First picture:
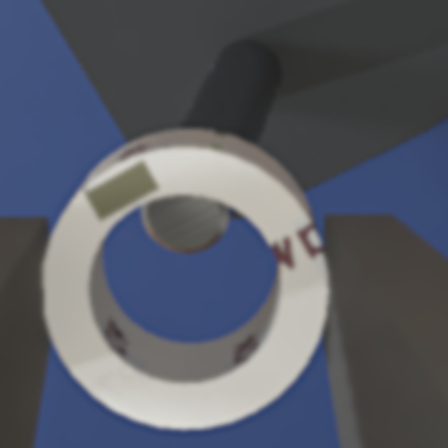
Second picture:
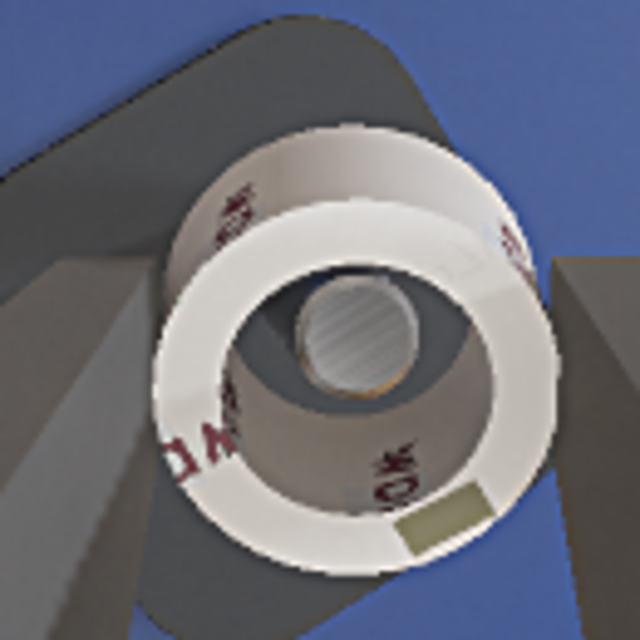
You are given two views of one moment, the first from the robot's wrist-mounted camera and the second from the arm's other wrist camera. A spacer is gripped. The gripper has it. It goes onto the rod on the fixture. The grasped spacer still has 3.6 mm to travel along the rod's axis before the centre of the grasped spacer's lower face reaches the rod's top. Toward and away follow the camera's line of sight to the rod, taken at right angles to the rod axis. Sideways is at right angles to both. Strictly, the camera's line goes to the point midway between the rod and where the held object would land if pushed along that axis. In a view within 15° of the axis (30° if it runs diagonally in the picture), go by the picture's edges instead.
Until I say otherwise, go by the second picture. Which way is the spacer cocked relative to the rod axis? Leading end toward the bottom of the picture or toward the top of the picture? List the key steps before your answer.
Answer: Leading end at x=349, y=301
10 mm back along its center line: x=354, y=353
If it were straight, that would be at x=371, y=324
The difference has a component of 29.2 px toward the bottom of the picture
At about 13.7 px/mm, that's 29.2 / 13.7 = 2.1 mm
Its rear end leans asin(2.1 / 10) = 12° that way, so its leading end points toward the top of the picture
Answer: Up
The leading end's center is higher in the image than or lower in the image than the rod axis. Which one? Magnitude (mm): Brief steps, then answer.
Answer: Leading end at x=349, y=301, rod at x=358, y=339
Gap along the axis ≈ 3.6 mm
Pushed straight on, it lands at x=342, y=294
Its miss has a component of 45.1 px toward the top of the picture
Scale that way ≈ 12.73 px/mm
Offset = 45.1 / 12.73 = 3.5 mm
Answer: Higher, 3.5 mm
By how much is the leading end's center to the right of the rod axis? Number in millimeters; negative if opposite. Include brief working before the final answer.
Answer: Leading end at x=349, y=301, rod at x=358, y=339
Gap along the axis ≈ 3.6 mm
Pushed straight on, it lands at x=342, y=294
Its miss has a component of 16.5 px left
Scale that way ≈ 12.73 px/mm
Offset = 16.5 / 12.73 = 1.3 mm
Answer: -1.3
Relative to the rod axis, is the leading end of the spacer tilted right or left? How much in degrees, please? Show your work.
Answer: Leading end at x=349, y=301
10 mm back along its center line: x=354, y=353
If it were straight, that would be at x=371, y=324
The difference has a component of 17.1 px left
At about 13.71 px/mm, that's 17.1 / 13.71 = 1.2 mm
Its rear end leans asin(1.2 / 10) = 7° that way, so its leading end points right
Answer: Right, 7°
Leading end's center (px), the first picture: x=190, y=257
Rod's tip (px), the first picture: x=183, y=214
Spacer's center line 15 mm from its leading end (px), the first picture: x=185, y=285
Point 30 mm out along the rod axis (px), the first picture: x=131, y=331
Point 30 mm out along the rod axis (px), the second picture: x=433, y=419
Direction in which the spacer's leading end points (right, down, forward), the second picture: [-0.04, -0.32, 0.95]
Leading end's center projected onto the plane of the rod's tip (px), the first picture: x=195, y=245
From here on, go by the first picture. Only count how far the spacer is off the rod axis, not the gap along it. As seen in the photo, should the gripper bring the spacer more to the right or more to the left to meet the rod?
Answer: It should bring it more to the left.
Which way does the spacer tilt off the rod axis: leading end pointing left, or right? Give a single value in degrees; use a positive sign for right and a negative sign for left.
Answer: -2
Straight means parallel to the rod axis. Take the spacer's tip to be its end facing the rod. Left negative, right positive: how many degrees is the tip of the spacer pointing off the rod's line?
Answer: -2°
